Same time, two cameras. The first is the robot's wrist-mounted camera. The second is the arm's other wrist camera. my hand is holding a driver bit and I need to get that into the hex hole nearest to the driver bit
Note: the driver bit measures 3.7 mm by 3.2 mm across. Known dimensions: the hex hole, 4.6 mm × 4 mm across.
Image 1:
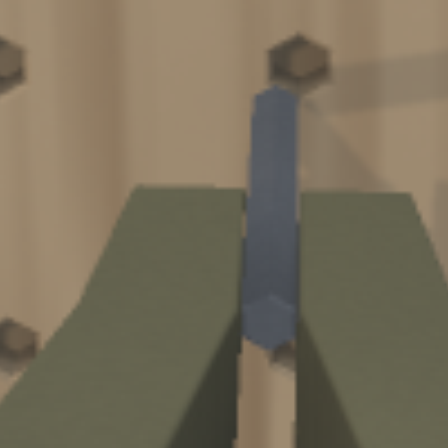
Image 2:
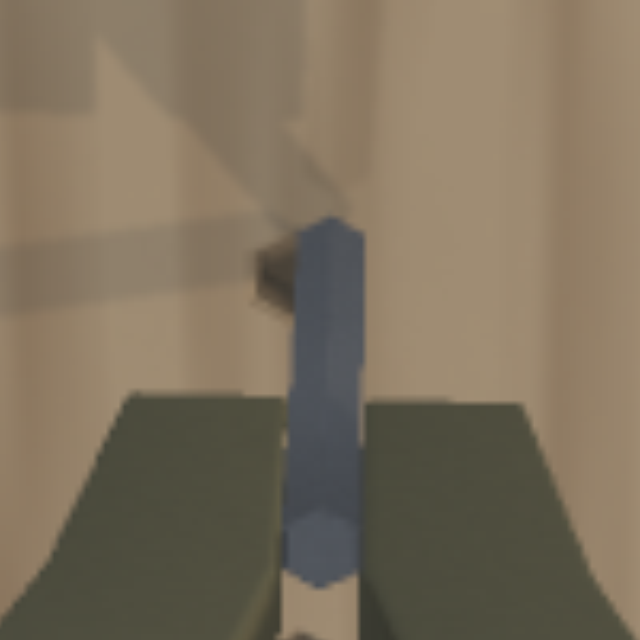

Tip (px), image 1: (275, 108)
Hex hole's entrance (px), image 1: (300, 69)
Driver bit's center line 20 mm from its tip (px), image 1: (271, 224)
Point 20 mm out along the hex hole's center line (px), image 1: (299, 179)
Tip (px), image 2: (330, 248)
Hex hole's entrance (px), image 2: (296, 278)
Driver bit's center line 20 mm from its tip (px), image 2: (325, 411)
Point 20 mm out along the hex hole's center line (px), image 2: (287, 441)
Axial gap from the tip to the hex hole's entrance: 2 mm
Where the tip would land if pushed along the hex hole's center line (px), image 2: (331, 235)
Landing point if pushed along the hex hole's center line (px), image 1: (275, 98)
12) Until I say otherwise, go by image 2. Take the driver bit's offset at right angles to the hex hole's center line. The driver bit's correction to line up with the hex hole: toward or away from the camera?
Away
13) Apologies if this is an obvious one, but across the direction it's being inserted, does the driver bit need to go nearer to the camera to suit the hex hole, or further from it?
further
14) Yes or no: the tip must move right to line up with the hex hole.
No
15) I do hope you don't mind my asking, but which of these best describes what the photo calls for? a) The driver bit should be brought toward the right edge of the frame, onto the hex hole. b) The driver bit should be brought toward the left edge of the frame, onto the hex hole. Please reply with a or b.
b
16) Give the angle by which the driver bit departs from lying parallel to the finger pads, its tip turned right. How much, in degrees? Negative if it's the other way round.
0
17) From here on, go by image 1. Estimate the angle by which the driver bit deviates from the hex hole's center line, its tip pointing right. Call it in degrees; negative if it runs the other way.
0
